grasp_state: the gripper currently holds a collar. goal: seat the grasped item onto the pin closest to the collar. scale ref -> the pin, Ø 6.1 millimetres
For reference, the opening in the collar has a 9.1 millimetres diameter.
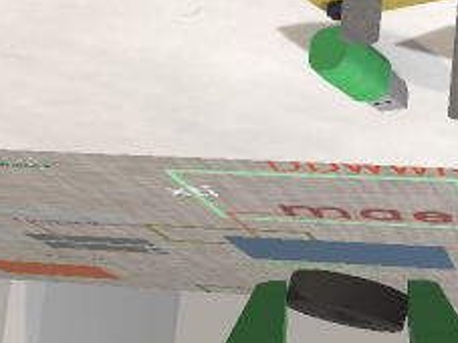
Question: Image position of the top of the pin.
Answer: (359, 37)
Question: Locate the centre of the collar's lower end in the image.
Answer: (350, 285)
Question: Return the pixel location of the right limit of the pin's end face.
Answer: (378, 38)
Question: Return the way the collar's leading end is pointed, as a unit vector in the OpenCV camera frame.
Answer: [0.23, -0.97, 0.11]
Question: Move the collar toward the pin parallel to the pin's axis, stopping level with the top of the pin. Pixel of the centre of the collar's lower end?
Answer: (375, 41)
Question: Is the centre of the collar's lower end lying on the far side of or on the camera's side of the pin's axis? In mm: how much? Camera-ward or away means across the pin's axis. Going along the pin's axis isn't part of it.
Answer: 1.1 mm to the far side
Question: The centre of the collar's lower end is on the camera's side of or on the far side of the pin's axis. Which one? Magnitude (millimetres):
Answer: 1.1 mm to the far side
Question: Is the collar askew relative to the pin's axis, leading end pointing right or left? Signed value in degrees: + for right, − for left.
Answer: 7
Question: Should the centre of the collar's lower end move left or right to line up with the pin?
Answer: Left
